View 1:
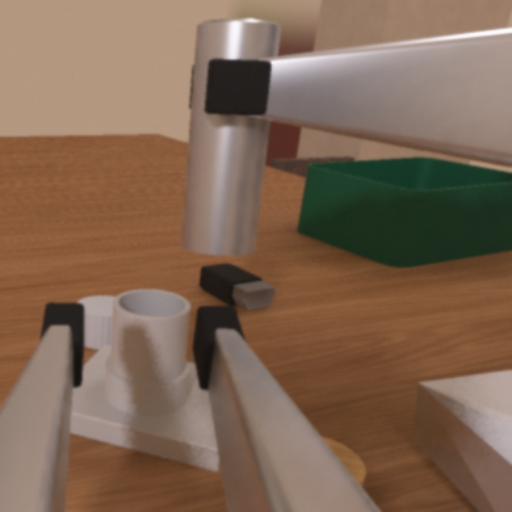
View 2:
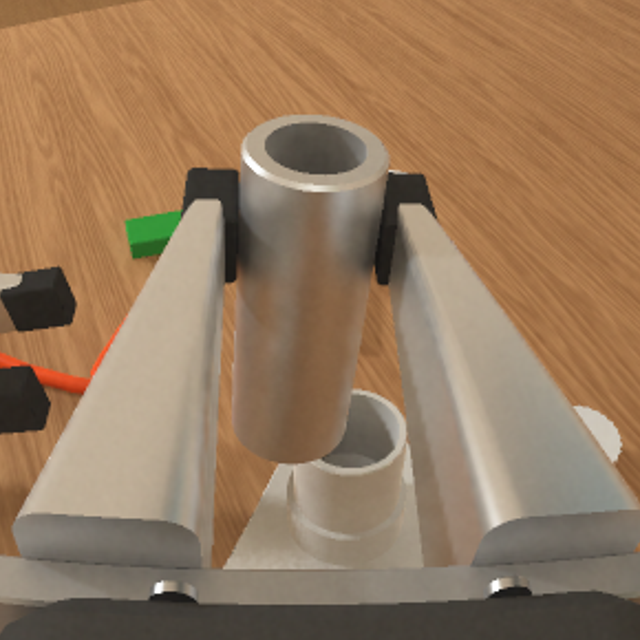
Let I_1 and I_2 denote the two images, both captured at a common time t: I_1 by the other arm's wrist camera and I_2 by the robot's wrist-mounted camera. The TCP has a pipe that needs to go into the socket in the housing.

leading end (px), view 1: (217, 247)
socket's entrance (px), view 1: (151, 302)
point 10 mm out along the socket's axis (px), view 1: (153, 277)
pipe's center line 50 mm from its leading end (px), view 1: (232, 86)
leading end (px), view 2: (288, 419)
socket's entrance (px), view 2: (350, 429)
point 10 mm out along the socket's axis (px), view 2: (352, 403)
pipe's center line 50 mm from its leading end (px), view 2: (308, 231)
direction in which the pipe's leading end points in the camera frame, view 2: [-0.05, 0.82, 0.58]
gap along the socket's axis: 0.027 m
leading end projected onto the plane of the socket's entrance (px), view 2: (290, 492)
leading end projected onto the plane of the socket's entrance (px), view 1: (209, 320)

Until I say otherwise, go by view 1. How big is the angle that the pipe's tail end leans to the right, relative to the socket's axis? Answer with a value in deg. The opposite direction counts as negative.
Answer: -1

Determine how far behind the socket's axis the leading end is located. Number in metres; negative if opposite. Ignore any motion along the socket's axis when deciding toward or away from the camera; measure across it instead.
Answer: -0.013

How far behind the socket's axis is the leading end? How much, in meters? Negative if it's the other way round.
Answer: -0.013

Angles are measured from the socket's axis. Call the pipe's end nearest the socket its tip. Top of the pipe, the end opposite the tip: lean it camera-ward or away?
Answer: Camera-ward

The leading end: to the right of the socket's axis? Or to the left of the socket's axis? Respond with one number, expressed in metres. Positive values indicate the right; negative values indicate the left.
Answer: 0.021

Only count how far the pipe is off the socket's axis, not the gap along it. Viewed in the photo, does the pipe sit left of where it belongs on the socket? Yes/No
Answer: No

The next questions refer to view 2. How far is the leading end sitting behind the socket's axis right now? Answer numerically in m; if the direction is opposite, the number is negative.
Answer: -0.020

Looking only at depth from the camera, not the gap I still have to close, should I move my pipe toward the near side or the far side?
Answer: Toward the far side.
